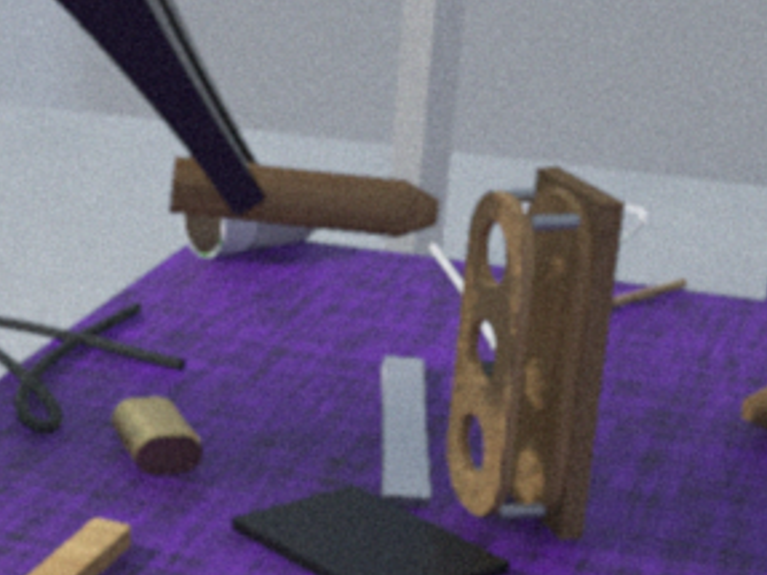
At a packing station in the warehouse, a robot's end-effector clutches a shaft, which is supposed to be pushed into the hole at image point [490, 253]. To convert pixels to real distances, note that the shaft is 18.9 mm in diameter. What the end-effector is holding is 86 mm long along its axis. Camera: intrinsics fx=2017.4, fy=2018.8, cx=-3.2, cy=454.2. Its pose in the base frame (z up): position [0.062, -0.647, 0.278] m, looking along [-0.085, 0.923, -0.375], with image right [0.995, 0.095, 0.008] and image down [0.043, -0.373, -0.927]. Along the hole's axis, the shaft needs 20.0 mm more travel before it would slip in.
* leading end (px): x=437, y=212
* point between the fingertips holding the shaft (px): x=253, y=199
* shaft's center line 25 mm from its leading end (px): x=359, y=204
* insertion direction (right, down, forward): [0.98, -0.06, 0.17]
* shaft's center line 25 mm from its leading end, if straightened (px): x=363, y=215
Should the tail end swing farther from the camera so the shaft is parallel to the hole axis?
no
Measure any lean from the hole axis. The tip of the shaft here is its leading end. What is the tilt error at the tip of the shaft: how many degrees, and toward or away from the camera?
17° toward the camera
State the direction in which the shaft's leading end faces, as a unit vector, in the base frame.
[1.00, -0.06, -0.06]
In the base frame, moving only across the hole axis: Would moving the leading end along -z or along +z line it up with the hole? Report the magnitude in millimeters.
14.6 mm -z
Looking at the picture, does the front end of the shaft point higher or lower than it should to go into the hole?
lower
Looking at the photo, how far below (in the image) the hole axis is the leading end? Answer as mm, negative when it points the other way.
-13.9
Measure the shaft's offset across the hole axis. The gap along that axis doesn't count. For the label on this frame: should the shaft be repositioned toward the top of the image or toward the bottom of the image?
Bottom
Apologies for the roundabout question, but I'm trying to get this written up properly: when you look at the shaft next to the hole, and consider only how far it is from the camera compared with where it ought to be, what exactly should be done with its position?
Move it farther from the camera
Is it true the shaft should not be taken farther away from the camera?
No
